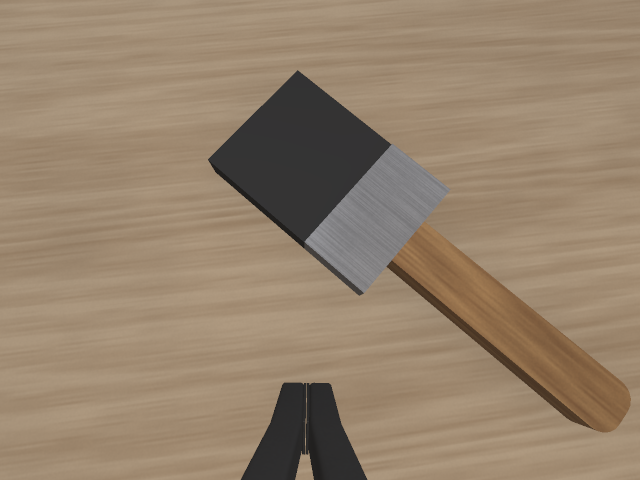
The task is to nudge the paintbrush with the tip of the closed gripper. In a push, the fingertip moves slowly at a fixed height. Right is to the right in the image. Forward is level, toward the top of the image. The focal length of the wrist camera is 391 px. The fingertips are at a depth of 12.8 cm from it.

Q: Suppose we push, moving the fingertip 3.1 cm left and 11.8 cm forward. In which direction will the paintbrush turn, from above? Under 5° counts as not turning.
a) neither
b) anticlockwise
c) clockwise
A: c

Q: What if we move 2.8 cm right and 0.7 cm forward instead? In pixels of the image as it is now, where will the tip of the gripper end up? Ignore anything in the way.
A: (389, 373)
